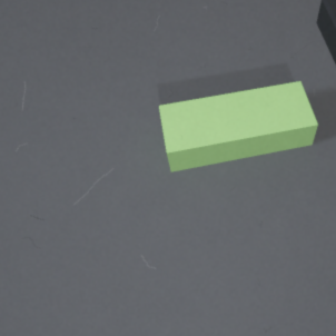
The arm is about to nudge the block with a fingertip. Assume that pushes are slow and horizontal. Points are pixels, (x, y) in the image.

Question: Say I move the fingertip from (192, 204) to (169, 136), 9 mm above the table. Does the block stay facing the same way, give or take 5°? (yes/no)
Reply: no
